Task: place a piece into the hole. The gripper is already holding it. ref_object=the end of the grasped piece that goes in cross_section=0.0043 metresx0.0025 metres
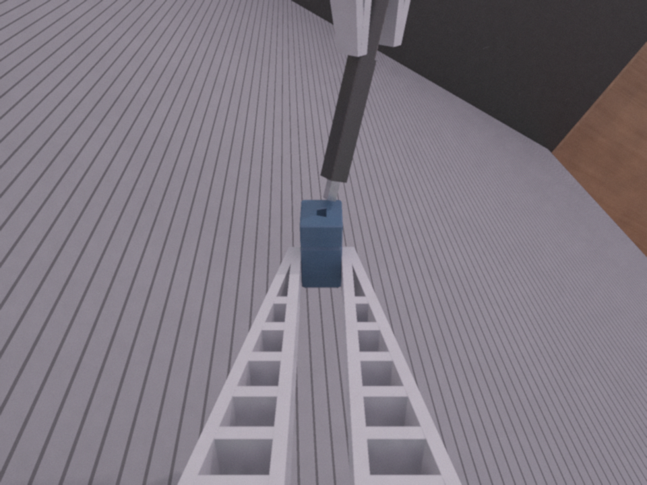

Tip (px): (328, 199)
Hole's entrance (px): (321, 212)
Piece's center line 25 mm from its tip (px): (348, 115)
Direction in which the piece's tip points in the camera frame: [-0.22, 0.94, 0.26]
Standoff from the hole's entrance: 1.0 mm
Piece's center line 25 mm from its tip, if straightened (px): (329, 120)
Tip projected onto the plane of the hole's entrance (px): (328, 202)
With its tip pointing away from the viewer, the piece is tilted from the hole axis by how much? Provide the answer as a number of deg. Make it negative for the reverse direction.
-21
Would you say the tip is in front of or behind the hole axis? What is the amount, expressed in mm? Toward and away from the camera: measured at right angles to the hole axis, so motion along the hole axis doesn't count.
5.4 mm behind
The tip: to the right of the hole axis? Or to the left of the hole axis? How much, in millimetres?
2.1 mm right
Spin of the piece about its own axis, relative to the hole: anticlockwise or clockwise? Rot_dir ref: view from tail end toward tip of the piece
Anticlockwise
